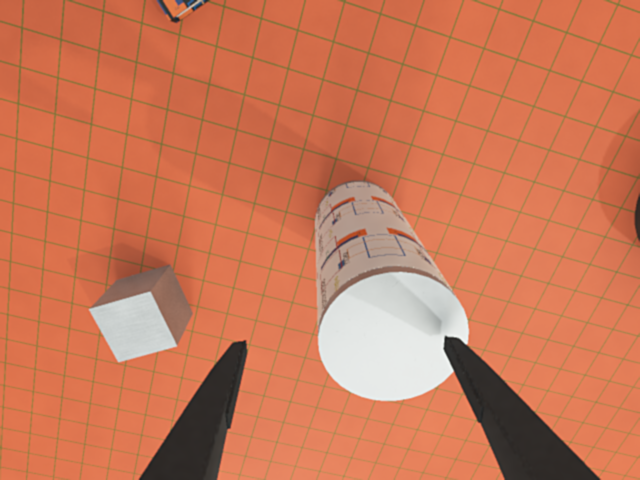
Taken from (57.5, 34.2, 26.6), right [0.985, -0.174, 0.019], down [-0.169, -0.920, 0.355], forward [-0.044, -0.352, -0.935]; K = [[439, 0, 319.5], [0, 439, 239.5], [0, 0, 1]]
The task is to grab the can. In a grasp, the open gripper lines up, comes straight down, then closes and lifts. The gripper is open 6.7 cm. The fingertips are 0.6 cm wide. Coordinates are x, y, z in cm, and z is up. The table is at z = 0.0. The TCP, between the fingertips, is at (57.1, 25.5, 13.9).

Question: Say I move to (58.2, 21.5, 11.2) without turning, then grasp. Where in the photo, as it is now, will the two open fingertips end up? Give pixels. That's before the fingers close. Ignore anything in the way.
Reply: (303, 383) and (459, 380)

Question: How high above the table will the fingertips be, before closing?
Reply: 11.2 cm

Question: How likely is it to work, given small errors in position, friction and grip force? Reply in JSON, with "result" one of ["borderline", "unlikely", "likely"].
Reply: {"result": "unlikely"}

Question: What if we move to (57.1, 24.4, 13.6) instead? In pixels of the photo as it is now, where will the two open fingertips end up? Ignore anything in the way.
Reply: (255, 368) and (444, 363)

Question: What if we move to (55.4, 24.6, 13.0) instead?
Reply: (213, 361) and (395, 357)

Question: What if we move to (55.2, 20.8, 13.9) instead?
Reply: (228, 457) and (404, 453)
